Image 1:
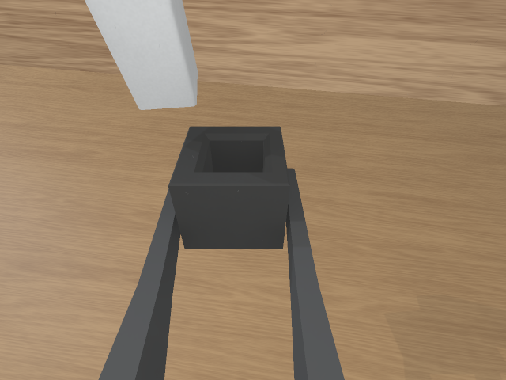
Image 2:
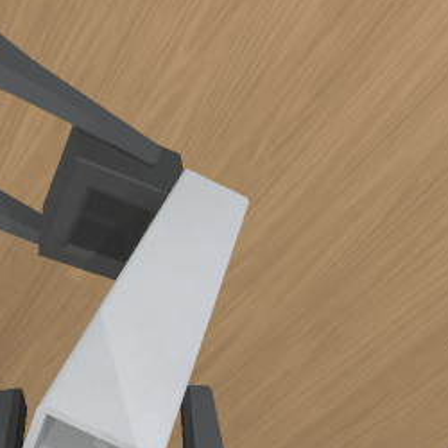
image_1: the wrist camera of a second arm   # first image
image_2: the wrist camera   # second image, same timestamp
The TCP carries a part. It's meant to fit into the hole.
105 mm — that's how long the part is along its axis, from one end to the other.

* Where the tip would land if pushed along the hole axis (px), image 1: (176,125)
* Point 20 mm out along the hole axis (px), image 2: (111,270)
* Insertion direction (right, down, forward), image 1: [0.00, 0.76, 0.65]
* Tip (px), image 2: (202,215)
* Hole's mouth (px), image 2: (110,232)
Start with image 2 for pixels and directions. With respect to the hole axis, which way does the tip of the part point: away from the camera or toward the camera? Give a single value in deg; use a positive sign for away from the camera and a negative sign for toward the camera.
12
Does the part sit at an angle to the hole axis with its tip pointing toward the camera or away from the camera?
Away
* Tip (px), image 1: (169,88)
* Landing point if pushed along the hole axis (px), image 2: (196,188)
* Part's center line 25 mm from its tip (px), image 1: (144,15)
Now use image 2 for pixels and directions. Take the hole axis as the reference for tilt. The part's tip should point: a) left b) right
a
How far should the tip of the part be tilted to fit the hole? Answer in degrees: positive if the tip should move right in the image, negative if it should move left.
-16°
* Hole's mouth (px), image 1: (235,150)
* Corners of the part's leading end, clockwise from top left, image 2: (184,167), (250,199), (219,259), (158,229)
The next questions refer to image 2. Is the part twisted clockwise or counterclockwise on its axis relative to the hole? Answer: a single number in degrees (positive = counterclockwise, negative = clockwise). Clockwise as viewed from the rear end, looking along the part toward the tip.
5
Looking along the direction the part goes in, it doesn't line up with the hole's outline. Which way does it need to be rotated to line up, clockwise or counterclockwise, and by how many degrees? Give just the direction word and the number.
clockwise 5
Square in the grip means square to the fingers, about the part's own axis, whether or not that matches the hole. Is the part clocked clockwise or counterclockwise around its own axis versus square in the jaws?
Clockwise
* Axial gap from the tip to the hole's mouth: 15 mm
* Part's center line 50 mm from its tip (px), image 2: (162,300)
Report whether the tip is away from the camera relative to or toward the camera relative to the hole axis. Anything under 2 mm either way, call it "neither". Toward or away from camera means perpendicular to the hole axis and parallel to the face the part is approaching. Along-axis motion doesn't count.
Toward
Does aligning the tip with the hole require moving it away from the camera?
Yes
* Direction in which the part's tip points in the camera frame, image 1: [0.01, 0.49, 0.87]
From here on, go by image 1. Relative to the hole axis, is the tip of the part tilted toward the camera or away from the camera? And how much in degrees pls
Away, 19°
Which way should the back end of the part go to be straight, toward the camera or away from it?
Away from the camera, by 19°.
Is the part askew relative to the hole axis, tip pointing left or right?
Right
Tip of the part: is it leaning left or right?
Right.
